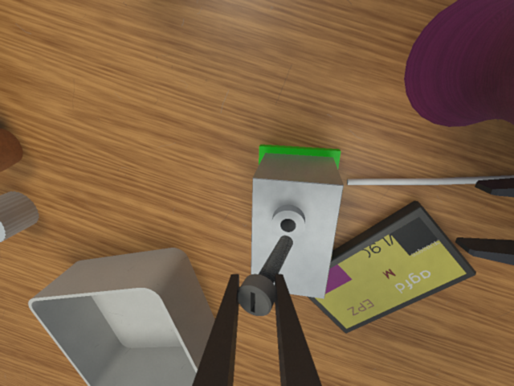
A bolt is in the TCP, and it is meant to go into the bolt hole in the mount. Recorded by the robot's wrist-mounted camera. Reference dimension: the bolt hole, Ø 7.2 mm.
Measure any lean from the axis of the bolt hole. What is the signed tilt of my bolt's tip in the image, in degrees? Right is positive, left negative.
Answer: 13°
